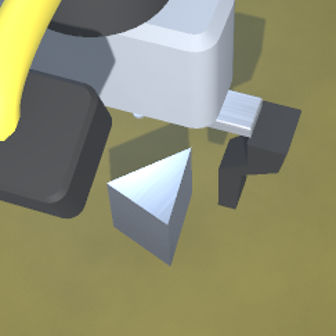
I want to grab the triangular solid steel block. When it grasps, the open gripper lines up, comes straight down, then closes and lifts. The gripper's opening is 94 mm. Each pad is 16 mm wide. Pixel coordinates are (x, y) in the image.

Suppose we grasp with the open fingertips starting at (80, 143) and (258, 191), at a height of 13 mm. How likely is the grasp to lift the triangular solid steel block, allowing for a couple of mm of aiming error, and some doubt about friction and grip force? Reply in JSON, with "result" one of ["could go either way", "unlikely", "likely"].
{"result": "could go either way"}
